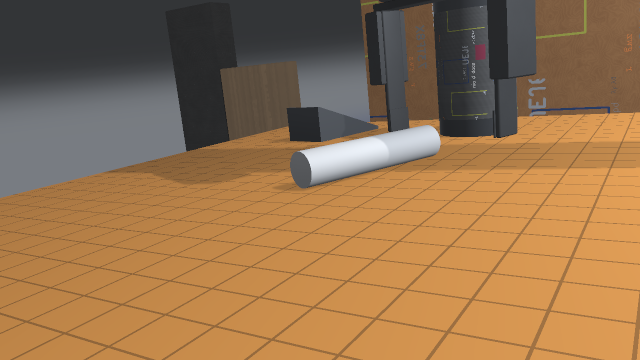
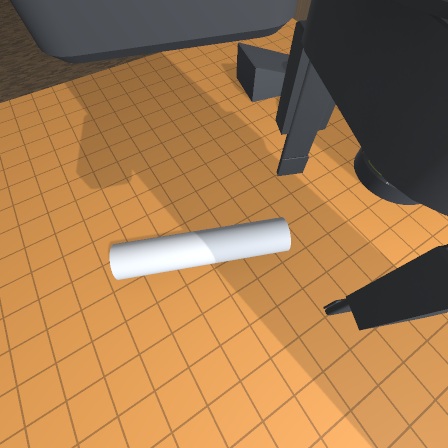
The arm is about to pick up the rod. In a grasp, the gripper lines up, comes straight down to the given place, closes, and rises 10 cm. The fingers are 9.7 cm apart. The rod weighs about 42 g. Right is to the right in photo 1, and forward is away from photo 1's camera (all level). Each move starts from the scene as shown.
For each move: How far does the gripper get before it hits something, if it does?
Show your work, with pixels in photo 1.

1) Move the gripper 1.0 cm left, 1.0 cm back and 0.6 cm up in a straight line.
Path of the gripper's tip: (446, 132) to (435, 128)
Height above the table: 1.5 cm to 2.1 cm
Nothing is in the way.
Answer: All the way

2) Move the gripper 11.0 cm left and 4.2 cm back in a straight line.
Path of the gripper's tip: (446, 132) to (294, 156)
Height above the table: 1.5 cm to 1.5 cm
Nothing is in the way.
Answer: All the way

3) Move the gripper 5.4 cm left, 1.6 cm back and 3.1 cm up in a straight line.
Path of the gripper's tip: (446, 132) to (372, 99)
Height above the table: 1.5 cm to 4.6 cm
Nothing is in the way.
Answer: All the way
